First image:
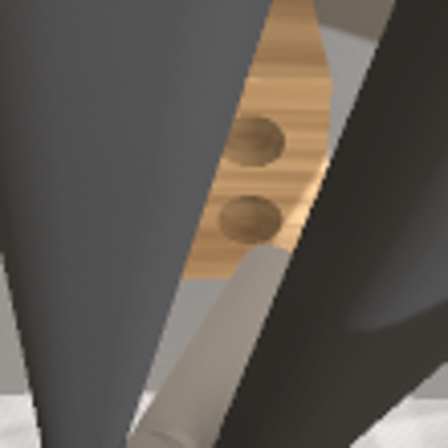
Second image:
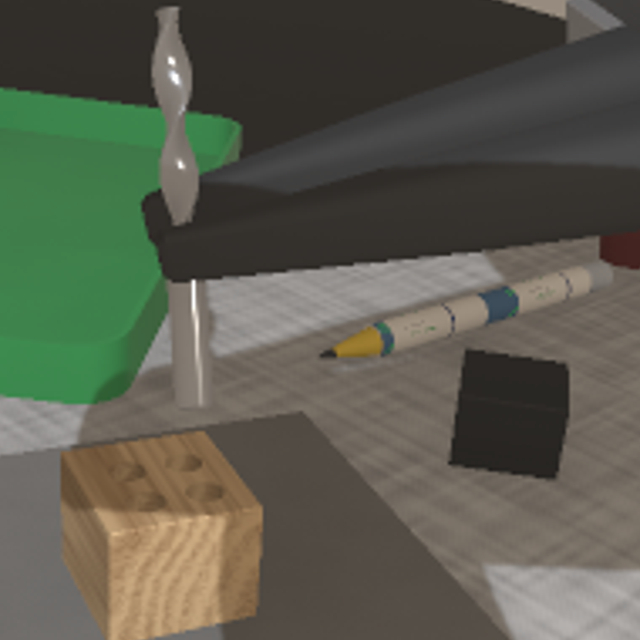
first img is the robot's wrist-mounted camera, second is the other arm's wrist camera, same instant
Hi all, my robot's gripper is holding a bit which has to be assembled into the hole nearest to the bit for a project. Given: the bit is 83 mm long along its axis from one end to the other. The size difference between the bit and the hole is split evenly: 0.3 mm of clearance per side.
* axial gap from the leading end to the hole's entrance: 22.4 mm
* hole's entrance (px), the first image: [251, 141]
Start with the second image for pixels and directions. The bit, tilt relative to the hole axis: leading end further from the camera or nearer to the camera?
nearer
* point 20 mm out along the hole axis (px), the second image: [208, 413]
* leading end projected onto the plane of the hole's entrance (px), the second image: [192, 497]
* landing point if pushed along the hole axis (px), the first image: [261, 162]
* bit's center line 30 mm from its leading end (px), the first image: [187, 414]
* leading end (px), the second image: [195, 408]
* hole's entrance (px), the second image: [204, 491]
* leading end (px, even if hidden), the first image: [276, 268]
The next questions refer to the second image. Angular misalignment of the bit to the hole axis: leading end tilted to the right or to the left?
right
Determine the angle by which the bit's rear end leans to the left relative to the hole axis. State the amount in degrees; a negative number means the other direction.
6
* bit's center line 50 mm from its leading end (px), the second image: [178, 171]
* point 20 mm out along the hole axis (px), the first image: [265, 234]
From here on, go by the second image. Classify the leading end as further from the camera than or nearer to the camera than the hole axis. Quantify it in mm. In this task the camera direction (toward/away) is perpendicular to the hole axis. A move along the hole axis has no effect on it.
nearer, 2.5 mm
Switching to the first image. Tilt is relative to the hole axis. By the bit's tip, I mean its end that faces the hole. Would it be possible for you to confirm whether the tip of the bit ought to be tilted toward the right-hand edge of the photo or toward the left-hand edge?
It ought to be tilted toward the left-hand edge.
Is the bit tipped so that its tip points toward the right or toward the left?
Its tip points toward the right.
